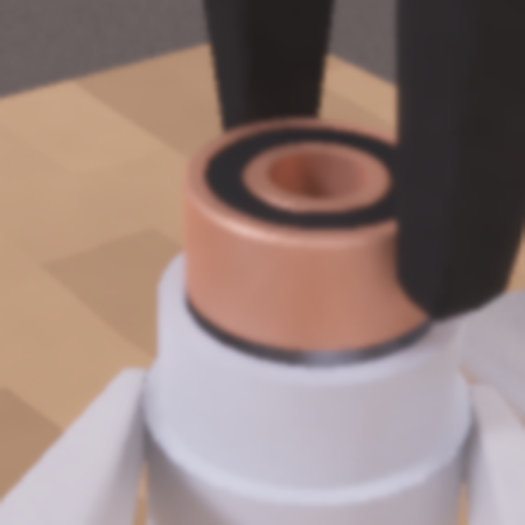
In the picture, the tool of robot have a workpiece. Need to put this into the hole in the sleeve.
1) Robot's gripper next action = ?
It's lined up and straight, so push it straight in.
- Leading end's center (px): [312, 276]
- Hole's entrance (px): [312, 293]
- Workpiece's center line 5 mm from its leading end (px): [315, 219]
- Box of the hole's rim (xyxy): [182, 228, 441, 368]
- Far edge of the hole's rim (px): [315, 228]
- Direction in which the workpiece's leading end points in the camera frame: [-0.04, 0.83, 0.56]
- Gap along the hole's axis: 1.5 mm
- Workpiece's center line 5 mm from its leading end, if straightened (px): [315, 219]
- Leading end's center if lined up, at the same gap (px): [313, 276]
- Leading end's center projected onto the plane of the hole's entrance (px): [311, 293]
